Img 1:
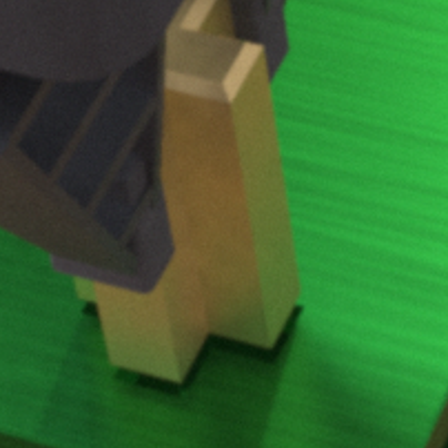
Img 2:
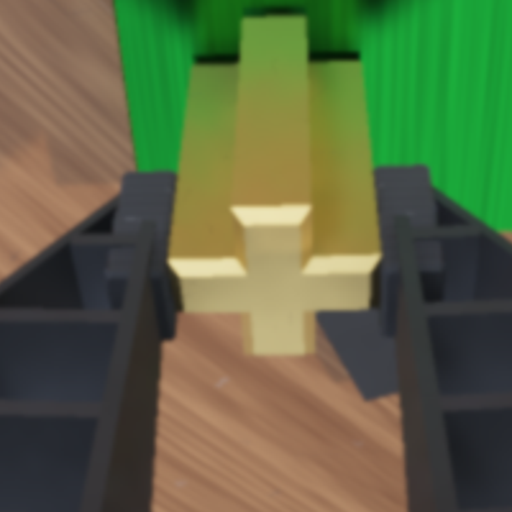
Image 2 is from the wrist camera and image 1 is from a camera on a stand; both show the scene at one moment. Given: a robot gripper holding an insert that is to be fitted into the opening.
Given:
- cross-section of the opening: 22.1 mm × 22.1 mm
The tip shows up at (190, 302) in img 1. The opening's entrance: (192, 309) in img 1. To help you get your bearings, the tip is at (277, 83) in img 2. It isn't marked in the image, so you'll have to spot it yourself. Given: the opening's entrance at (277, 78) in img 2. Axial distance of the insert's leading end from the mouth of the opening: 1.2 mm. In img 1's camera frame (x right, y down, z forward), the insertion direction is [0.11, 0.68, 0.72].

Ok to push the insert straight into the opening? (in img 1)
Yes. It's lined up and straight, so push it straight in.
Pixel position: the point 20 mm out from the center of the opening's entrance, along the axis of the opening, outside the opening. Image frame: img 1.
(167, 179)
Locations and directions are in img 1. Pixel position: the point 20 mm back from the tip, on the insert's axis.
(166, 171)
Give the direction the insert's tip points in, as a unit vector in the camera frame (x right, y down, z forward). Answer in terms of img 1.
[0.11, 0.68, 0.72]
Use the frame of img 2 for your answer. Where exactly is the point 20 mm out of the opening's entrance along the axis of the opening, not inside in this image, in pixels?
(276, 174)
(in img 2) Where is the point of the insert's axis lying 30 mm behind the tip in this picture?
(276, 239)
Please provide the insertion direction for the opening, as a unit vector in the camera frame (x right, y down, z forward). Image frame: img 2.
[-0.01, -0.56, 0.83]
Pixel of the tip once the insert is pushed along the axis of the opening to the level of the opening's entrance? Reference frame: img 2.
(277, 78)
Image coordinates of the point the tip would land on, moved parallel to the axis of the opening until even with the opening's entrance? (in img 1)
(192, 309)
